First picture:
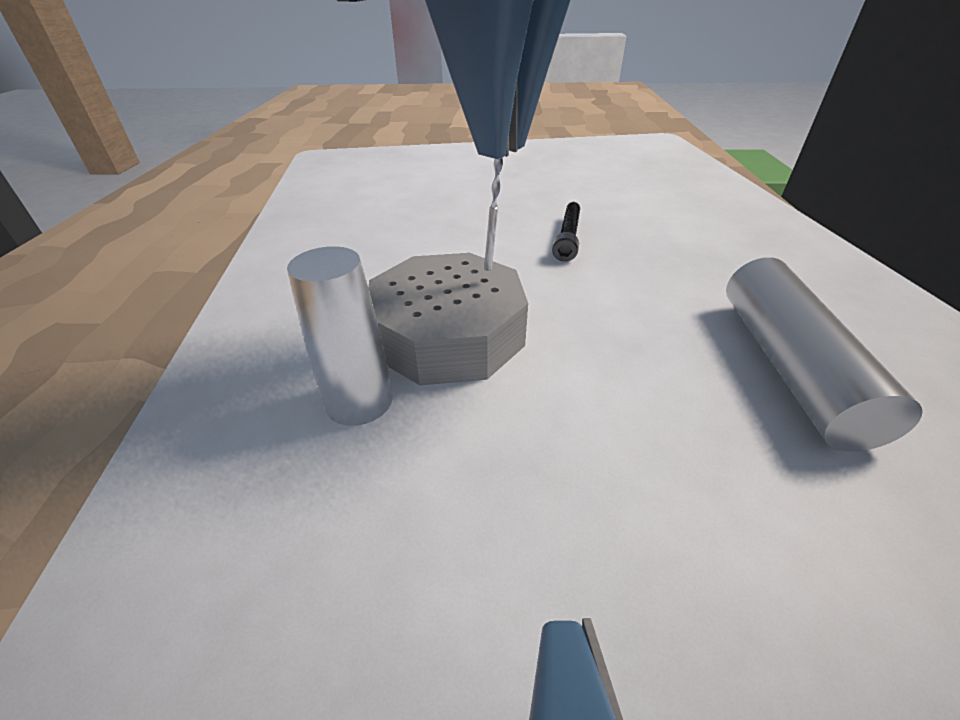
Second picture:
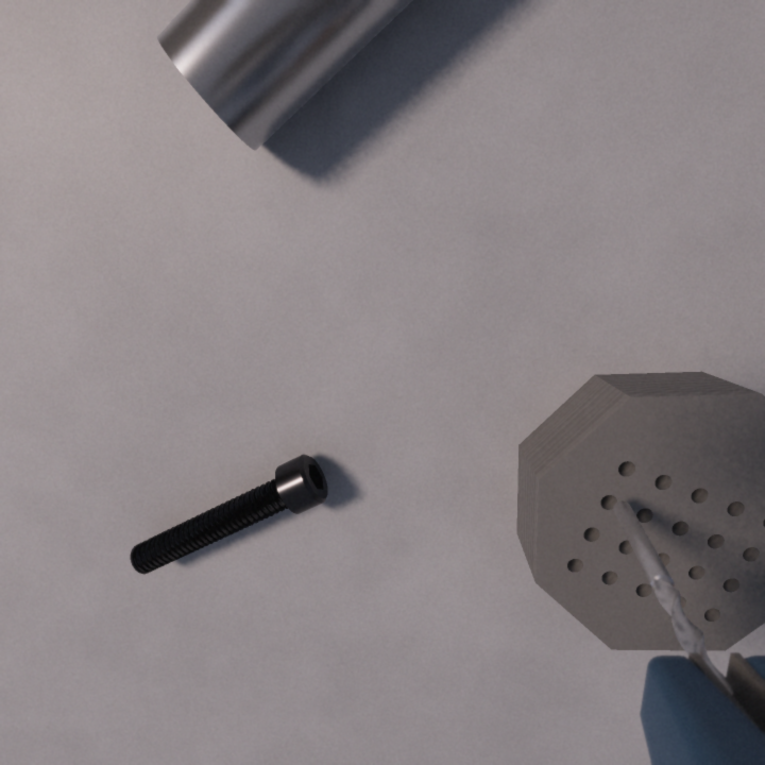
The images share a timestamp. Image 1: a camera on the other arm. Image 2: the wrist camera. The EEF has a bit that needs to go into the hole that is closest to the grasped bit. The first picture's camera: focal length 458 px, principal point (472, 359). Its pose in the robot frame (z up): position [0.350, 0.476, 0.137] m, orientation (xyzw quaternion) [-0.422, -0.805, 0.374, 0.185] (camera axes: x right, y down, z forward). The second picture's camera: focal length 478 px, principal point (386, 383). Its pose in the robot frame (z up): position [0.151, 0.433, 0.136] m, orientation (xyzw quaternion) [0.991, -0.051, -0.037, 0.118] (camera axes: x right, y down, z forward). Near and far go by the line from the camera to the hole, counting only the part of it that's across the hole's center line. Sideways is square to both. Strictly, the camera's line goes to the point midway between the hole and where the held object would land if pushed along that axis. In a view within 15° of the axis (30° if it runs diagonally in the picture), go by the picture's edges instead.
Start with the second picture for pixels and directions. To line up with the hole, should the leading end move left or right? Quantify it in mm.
2 mm left
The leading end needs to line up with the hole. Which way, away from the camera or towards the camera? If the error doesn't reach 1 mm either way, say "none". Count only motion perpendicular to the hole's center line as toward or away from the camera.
Away
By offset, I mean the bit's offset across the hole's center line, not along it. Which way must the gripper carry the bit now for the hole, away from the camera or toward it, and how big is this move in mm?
Away from the camera, 2 mm.
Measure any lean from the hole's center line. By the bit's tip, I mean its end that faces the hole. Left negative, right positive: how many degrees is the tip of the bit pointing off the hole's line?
7°
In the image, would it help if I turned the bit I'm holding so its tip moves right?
No
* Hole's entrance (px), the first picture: (484, 280)
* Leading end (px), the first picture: (487, 269)
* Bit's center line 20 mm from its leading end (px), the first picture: (491, 226)
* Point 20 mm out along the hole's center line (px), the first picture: (484, 241)
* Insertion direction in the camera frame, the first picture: [0.02, 0.76, 0.65]
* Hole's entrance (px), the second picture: (608, 502)
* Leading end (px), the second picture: (621, 507)
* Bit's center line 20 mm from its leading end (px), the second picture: (648, 557)
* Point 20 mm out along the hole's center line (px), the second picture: (646, 548)
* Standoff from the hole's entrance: 7 mm
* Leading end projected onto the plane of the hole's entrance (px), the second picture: (610, 494)
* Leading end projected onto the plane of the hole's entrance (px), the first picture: (487, 282)
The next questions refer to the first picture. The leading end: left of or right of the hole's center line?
Right
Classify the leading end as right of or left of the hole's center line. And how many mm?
2 mm right
